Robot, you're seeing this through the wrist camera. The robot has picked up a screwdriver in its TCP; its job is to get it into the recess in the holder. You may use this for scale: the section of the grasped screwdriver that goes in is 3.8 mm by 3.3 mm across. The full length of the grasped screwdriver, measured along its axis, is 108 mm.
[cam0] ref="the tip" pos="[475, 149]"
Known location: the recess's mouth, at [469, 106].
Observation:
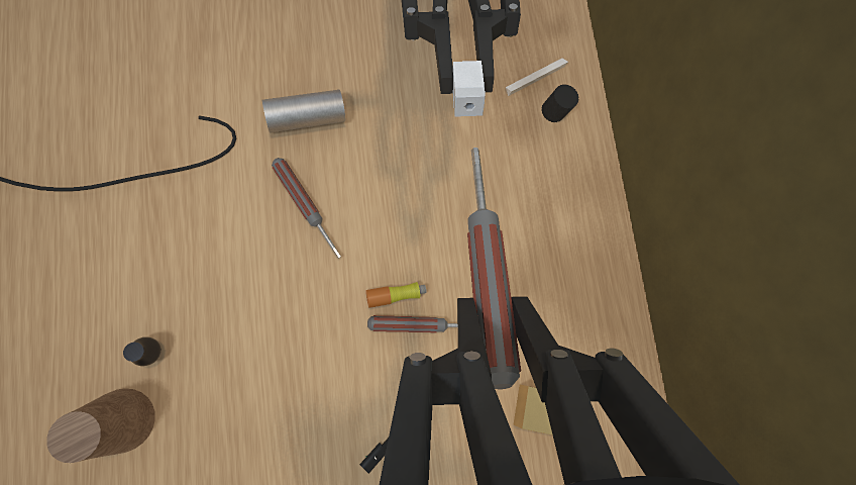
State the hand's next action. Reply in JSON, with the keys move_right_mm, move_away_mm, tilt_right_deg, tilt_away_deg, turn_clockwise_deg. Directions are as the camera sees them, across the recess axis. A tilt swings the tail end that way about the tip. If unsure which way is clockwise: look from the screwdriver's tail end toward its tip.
{"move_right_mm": -0.7, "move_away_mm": -3.7, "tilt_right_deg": -1, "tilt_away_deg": 3, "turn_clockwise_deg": -5}
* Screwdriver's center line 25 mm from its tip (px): [480, 192]
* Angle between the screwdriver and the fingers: 40°
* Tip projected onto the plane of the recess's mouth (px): [471, 112]
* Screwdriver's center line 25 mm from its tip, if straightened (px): [479, 195]
